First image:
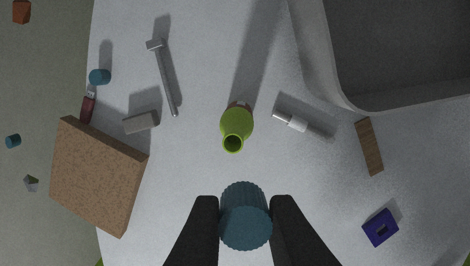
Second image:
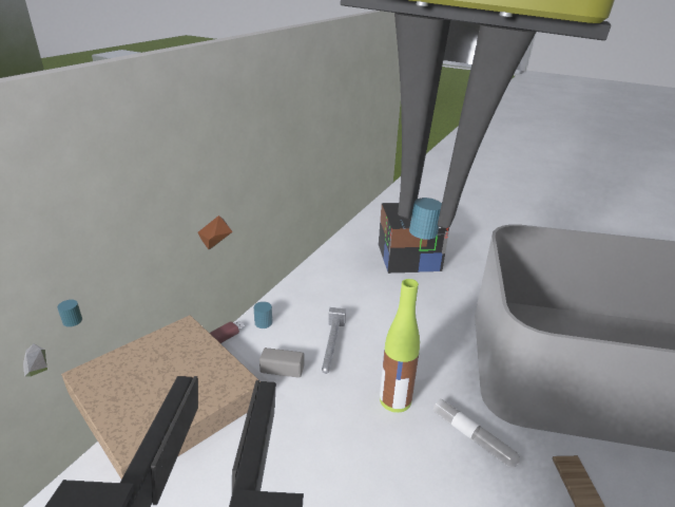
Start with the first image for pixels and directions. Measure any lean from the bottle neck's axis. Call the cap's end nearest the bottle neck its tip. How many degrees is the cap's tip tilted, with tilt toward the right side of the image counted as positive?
-3.0°

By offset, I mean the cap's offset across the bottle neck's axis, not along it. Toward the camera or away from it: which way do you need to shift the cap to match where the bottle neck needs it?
Toward

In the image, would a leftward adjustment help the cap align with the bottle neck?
Yes
